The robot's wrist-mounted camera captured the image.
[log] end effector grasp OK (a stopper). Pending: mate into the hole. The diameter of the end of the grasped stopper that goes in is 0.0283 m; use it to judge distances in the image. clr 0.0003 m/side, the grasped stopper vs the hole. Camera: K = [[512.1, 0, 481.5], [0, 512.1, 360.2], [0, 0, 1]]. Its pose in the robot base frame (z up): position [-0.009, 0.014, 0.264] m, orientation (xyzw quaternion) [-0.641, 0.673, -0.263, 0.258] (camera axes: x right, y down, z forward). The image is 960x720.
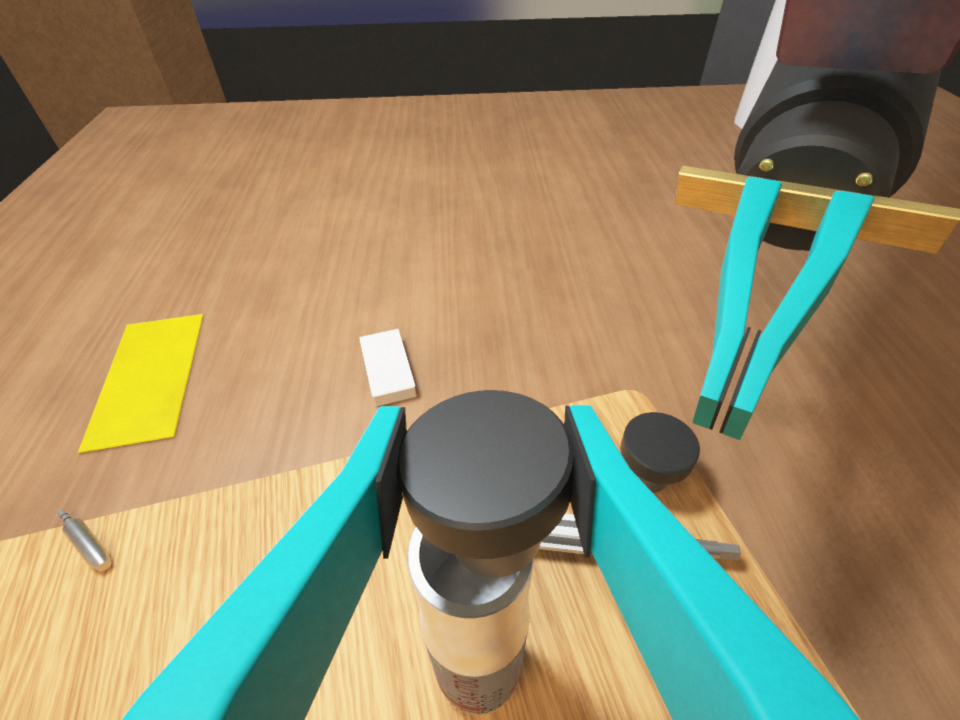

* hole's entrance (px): [470, 550]
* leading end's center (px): [496, 533]
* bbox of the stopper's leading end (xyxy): [451, 495, 541, 577]
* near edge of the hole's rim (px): [471, 605]
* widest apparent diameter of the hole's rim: 105 px
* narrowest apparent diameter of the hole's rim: 102 px
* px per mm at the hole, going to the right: 3.6
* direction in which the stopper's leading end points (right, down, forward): [0.10, 0.76, 0.64]
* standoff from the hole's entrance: 0.9 cm
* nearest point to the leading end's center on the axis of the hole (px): [470, 536]
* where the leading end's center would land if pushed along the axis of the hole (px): [495, 547]
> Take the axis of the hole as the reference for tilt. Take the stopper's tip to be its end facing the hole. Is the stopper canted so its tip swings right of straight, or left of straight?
Right
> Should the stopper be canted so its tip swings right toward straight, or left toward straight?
Left
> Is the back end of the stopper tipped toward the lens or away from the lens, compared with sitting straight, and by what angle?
Away from the lens, 7°
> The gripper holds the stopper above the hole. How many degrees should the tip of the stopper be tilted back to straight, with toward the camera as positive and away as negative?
-7°
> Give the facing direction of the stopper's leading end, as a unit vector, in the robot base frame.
[-0.12, -0.09, -0.99]
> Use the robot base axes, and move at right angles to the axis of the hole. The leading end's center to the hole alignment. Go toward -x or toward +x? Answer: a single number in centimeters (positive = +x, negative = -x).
0.0
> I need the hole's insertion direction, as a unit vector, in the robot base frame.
[0.00, 0.00, -1.00]
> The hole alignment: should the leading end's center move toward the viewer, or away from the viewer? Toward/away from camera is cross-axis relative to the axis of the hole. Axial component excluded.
toward
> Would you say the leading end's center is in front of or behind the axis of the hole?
behind
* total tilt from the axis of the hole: 9°
